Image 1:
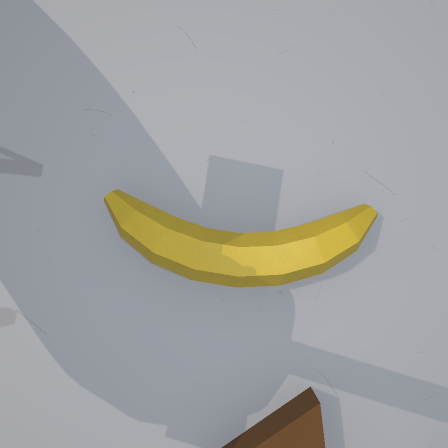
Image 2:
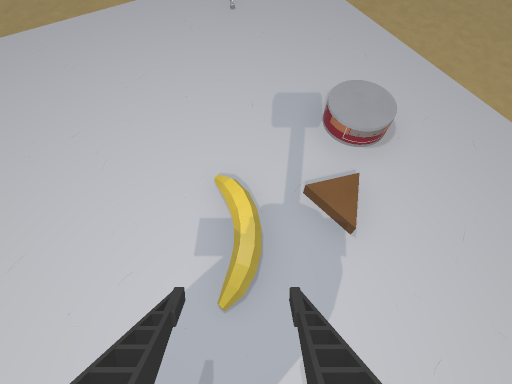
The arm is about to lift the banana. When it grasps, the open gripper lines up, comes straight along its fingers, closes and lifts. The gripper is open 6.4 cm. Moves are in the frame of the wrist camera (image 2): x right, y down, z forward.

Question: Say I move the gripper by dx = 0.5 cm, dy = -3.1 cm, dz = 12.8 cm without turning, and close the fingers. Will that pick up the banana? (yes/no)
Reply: yes

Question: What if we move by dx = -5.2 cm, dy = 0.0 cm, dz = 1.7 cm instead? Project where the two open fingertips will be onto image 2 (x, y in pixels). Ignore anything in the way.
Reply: (114, 284) and (209, 284)

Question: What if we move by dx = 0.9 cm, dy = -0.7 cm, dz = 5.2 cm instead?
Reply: (213, 261) and (293, 261)

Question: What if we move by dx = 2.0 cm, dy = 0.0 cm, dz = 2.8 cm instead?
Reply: (222, 279) and (312, 279)

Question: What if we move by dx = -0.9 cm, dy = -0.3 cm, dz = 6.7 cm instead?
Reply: (194, 262) and (269, 262)

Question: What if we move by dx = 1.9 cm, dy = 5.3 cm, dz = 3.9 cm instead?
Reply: (223, 346) and (308, 346)

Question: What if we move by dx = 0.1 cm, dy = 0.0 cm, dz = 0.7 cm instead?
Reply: (189, 289) and (289, 289)

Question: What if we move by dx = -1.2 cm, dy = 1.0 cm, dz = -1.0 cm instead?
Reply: (159, 317) and (270, 317)

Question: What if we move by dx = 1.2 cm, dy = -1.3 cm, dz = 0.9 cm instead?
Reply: (206, 268) and (305, 268)
